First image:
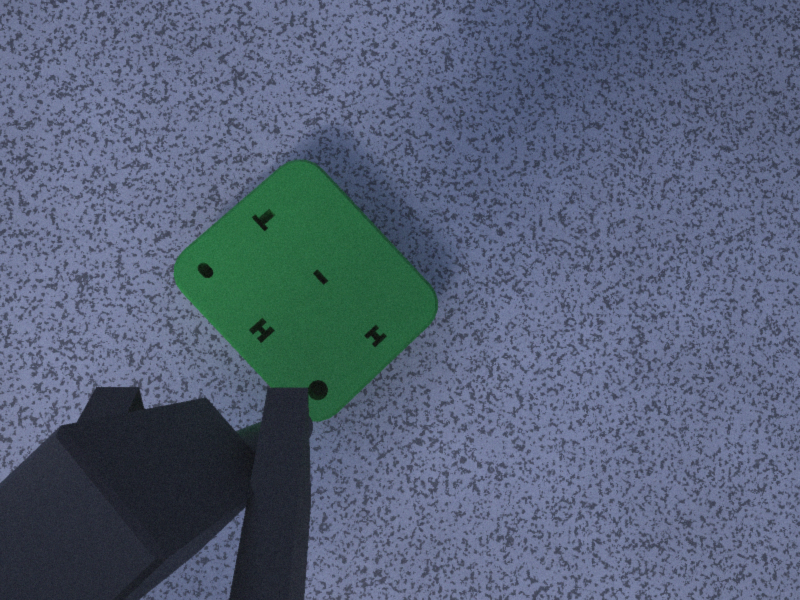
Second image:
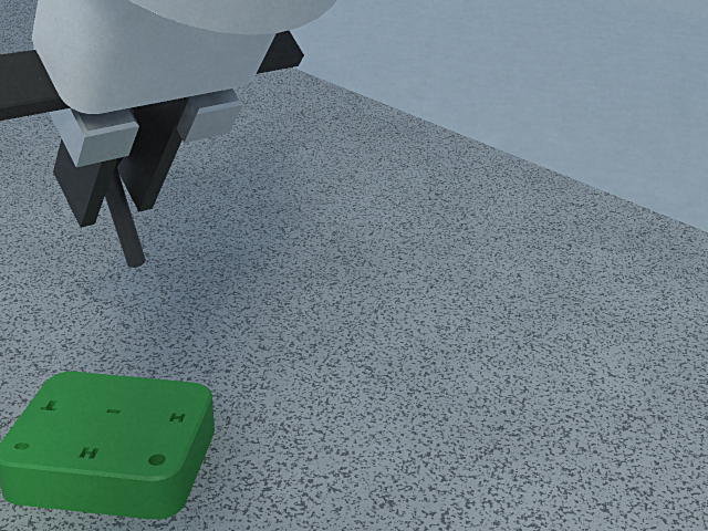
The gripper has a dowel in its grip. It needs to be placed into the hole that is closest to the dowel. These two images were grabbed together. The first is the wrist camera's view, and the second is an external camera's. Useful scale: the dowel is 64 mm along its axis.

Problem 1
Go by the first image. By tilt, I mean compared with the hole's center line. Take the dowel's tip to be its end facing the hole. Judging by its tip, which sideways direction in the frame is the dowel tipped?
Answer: Right

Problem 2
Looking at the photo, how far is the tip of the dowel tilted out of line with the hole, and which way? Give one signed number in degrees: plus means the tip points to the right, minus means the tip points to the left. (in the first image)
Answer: 11°

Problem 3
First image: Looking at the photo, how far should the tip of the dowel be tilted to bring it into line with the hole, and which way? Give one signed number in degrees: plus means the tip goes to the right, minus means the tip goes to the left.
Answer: -11°
